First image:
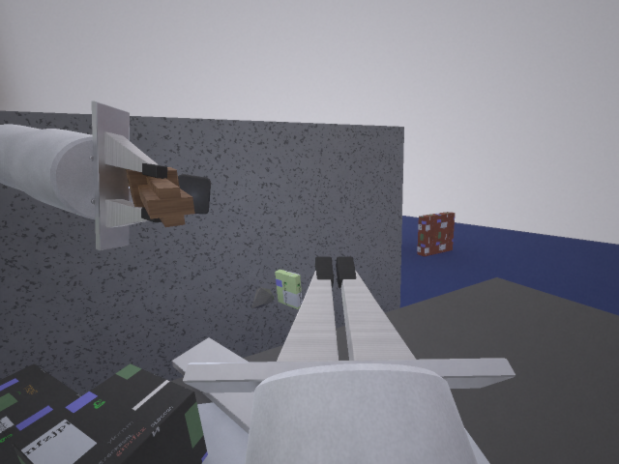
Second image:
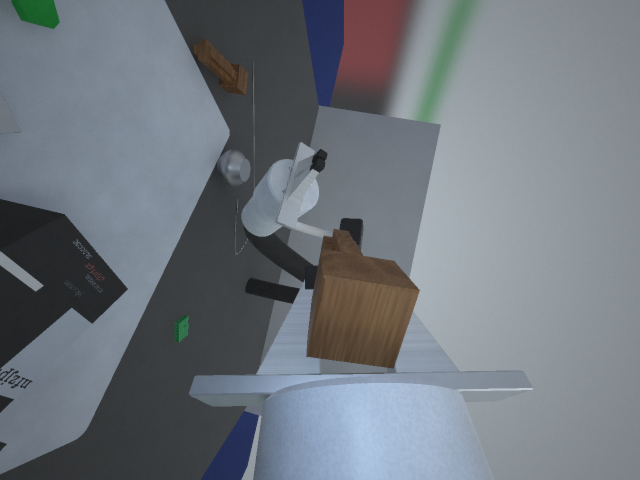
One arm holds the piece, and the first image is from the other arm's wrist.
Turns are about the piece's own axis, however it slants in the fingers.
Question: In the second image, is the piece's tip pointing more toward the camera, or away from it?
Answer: away
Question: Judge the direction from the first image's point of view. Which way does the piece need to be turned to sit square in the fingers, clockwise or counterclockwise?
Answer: clockwise
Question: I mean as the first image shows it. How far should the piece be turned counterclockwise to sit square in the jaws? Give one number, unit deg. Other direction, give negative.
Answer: -10
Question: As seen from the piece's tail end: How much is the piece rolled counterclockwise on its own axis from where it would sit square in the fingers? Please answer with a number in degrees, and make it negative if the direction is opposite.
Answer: -10
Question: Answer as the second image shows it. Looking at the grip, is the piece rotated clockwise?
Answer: yes
